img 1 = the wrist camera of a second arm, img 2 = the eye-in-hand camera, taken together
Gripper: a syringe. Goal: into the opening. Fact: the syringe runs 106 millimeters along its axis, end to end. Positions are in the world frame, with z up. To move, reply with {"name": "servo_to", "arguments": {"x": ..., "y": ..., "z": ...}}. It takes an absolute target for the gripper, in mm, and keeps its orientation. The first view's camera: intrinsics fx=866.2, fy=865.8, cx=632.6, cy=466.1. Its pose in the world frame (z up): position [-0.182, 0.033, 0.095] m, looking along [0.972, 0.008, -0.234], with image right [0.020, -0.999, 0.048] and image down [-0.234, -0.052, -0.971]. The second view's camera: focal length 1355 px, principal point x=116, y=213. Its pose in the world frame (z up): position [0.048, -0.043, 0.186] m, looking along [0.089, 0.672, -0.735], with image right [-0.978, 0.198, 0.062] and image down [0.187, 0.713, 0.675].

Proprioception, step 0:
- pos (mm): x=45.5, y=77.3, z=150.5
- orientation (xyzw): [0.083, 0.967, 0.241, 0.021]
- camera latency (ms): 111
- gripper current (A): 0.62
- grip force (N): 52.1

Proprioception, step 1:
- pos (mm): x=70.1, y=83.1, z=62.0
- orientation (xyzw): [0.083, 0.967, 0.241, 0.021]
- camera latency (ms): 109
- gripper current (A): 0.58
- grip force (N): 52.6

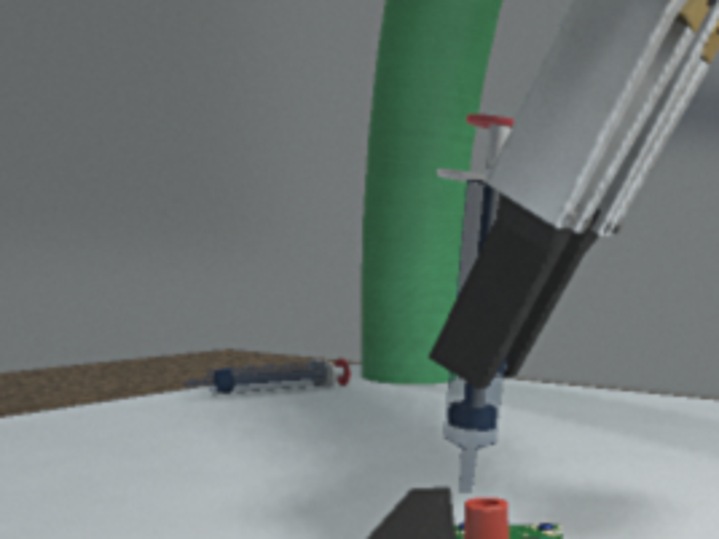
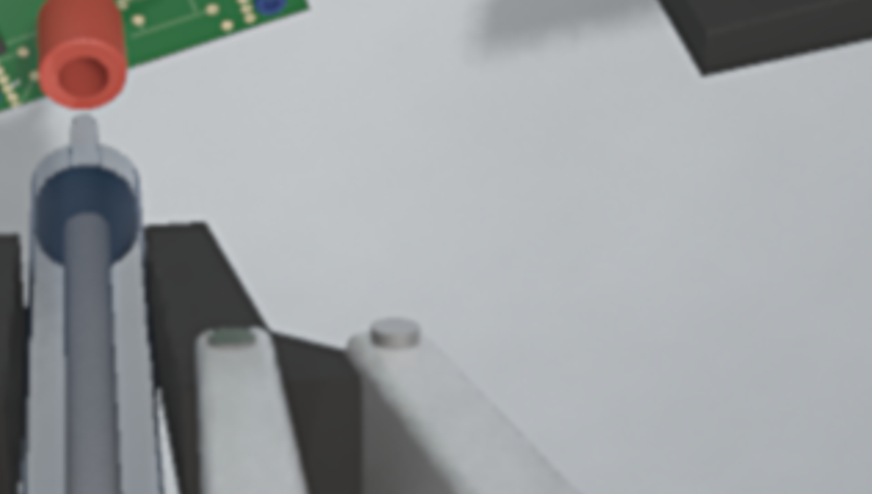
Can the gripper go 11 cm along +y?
{"name": "servo_to", "arguments": {"x": 70.1, "y": 193.1, "z": 62.0}}
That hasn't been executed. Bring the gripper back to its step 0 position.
{"name": "servo_to", "arguments": {"x": 45.5, "y": 77.3, "z": 150.5}}
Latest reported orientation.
[0.083, 0.967, 0.241, 0.021]
